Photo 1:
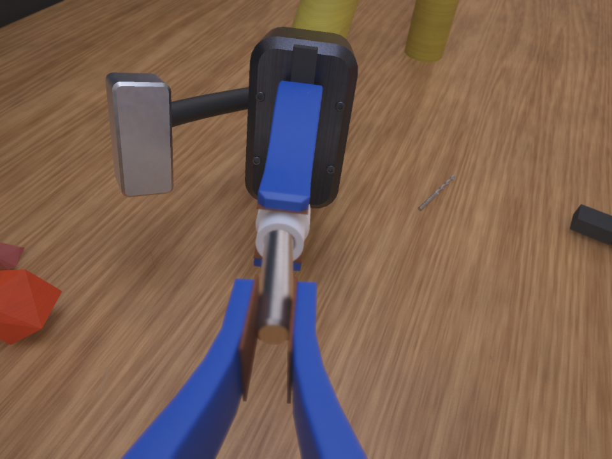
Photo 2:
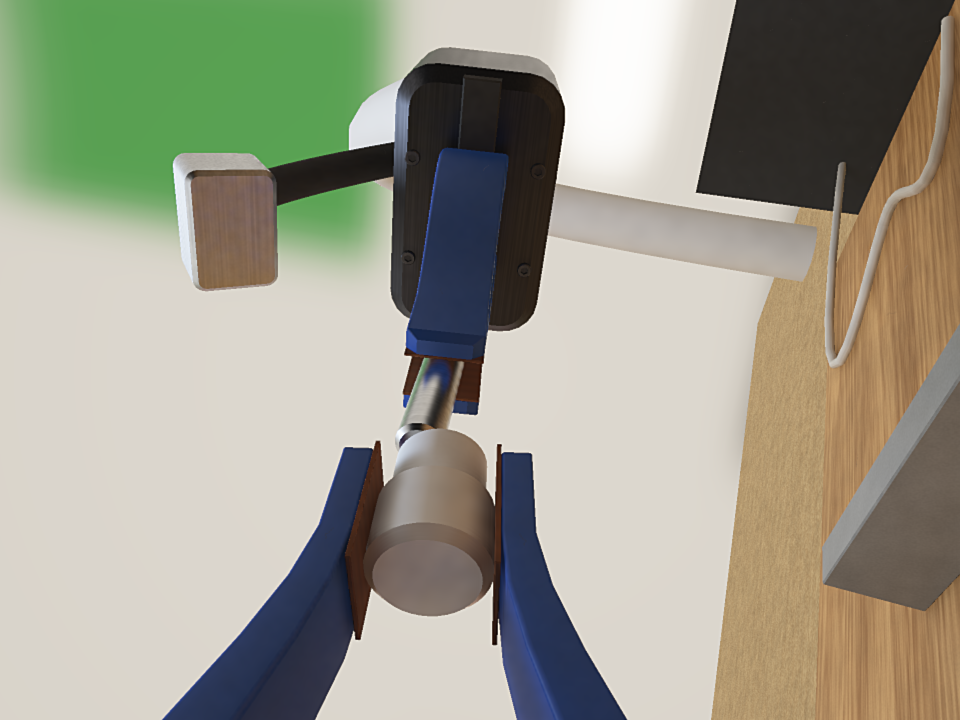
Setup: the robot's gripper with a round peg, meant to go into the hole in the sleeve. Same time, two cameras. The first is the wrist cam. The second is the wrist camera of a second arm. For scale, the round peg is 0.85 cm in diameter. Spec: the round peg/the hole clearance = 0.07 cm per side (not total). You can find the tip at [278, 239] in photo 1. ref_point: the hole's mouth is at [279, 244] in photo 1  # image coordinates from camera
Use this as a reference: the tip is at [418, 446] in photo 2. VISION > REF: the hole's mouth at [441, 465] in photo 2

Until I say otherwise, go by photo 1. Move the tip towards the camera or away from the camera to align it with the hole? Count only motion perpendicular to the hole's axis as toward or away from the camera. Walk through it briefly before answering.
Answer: Photo 1: tip at [278, 239], hole at [279, 244]
Photo 2: tip at [418, 446], hole at [441, 465]
Let g be the gap along the axis, d the offset away from photo 1's camera, and s the offset to the right in photo 1
s ≈ -0.4 mm
In photo 1 it looks -1.2 mm out along the axis: 0.54 g + 0.84 d = -1.2
In photo 2 it looks -4.4 mm across the axis (right is positive): 0.99 d + 0.17 s = -4.4
Solving: g = 4.6 mm, d = -4.4 mm
=> Away
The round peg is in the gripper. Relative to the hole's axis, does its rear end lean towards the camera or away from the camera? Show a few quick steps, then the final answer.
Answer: If it were straight, the round peg would be seen about 32° from end-on
It's seen about 36° from end-on
Its rear end leans 36 - 32 = 4° away from the camera, so its tip points towards the camera
=> Away
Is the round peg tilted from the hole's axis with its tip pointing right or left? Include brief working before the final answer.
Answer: Tip at [278, 239]
30 mm back along its center line: [274, 313]
If it were straight, that would be at [267, 306]
The difference has a component of 8.1 px right
At about 4.2 px/mm, that's 8.1 / 4.2 = 1.9 mm
Its rear end leans asin(1.9 / 30) = 4° that way, so its tip points left
=> Left
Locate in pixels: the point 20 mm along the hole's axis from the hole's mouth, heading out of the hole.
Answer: [273, 283]
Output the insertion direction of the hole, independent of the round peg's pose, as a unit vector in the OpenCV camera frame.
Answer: [0.04, -0.52, 0.85]
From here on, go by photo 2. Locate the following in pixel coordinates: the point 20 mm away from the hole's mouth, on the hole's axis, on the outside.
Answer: [450, 397]
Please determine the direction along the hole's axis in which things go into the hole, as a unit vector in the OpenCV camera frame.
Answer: [-0.03, 0.52, -0.85]
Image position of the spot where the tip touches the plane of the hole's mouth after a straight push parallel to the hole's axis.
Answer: [415, 463]
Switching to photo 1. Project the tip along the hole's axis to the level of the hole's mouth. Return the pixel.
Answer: [280, 232]
